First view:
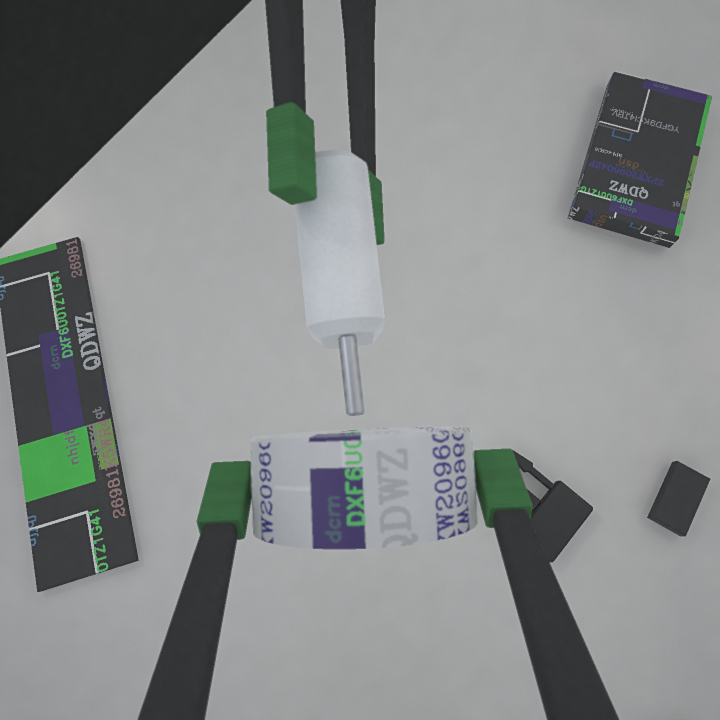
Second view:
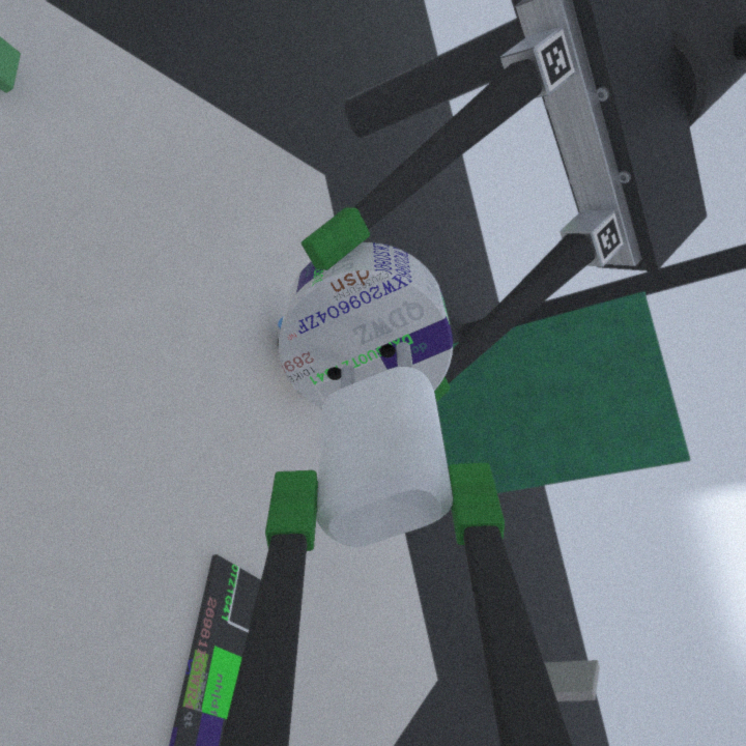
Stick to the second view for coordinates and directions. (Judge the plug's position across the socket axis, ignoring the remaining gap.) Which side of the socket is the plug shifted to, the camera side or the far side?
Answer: The camera side, 4 mm.
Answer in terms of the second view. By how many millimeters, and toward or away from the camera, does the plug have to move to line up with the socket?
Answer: 4 mm away from the camera.
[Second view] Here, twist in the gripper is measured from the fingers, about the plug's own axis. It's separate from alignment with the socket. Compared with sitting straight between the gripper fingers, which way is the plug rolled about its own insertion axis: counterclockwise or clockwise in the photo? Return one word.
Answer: counterclockwise
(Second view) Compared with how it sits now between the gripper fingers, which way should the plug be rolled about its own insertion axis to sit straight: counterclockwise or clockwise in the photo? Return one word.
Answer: clockwise
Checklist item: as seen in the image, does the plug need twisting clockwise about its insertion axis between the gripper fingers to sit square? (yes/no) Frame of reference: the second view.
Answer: Yes
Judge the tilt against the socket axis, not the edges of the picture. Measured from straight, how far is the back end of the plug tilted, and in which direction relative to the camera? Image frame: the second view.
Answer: 4°, away from the camera
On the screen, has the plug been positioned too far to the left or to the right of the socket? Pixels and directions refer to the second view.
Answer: It has been positioned too far to the right.
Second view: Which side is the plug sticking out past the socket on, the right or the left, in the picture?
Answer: right
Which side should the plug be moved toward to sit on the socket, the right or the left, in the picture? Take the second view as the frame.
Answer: left
